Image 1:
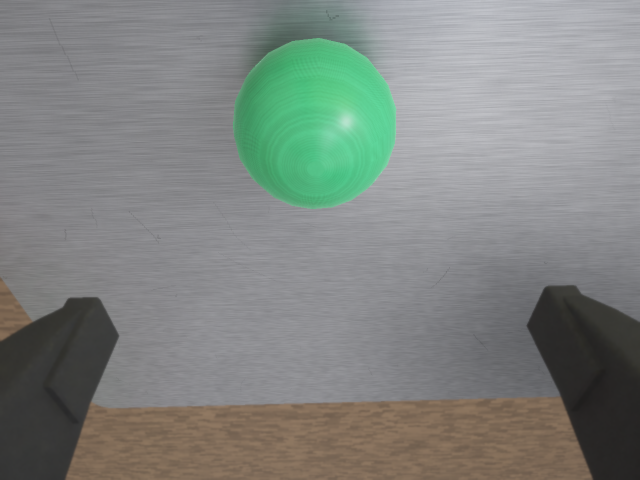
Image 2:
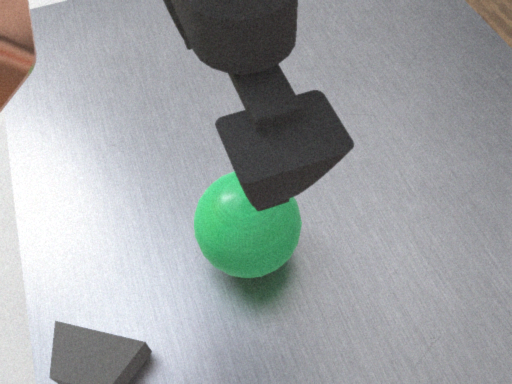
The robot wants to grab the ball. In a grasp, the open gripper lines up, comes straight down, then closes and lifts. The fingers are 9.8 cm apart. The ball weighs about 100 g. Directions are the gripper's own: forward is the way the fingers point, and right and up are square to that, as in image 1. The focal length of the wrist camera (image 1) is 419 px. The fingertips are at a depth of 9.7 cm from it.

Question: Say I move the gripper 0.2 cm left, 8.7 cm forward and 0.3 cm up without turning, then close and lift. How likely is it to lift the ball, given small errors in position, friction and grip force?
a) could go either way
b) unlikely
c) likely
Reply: a

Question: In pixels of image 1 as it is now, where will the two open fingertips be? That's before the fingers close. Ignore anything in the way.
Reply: (186, 136) and (439, 130)

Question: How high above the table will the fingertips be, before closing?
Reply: 5.1 cm

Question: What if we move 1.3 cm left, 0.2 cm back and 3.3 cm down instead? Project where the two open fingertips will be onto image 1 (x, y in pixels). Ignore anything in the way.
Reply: (103, 402) and (455, 393)

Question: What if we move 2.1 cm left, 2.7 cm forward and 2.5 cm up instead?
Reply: (30, 163) and (435, 153)
